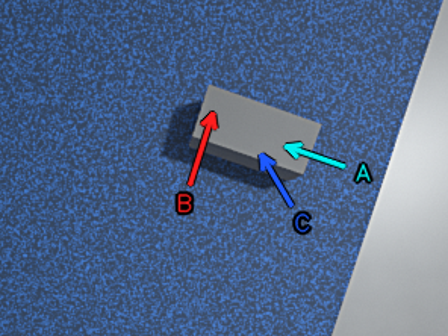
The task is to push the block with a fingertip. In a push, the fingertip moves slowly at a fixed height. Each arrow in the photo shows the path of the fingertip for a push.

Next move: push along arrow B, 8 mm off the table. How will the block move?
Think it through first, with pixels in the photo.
The push goes from (190, 184) to (212, 114).
In the photo, it goes mostly up.
The center of mass is at (251, 136).
The push's line passes left of the center of mass.
Pushing up, left of the center of mass, turns it clockwise.
Answer: It slides, and turns clockwise by about 40° (seen from above).
